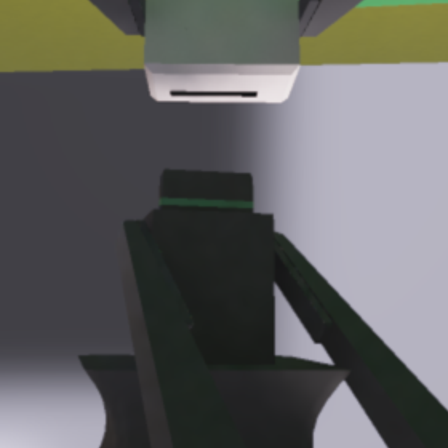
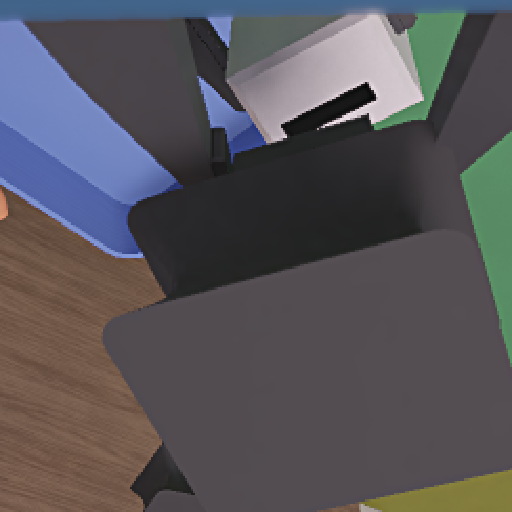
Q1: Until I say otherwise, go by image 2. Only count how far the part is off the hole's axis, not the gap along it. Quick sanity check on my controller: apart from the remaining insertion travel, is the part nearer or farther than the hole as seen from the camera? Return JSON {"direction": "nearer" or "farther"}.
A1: {"direction": "nearer"}
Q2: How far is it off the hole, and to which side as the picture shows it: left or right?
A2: 3.0 mm to the left
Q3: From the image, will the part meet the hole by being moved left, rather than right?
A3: No
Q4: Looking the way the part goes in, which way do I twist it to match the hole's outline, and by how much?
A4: Counterclockwise, 11°
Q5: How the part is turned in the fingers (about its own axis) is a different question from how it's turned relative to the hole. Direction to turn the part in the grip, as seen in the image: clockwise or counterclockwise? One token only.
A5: clockwise
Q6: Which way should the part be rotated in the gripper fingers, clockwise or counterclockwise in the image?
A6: Clockwise
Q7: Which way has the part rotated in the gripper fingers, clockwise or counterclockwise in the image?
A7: Counterclockwise
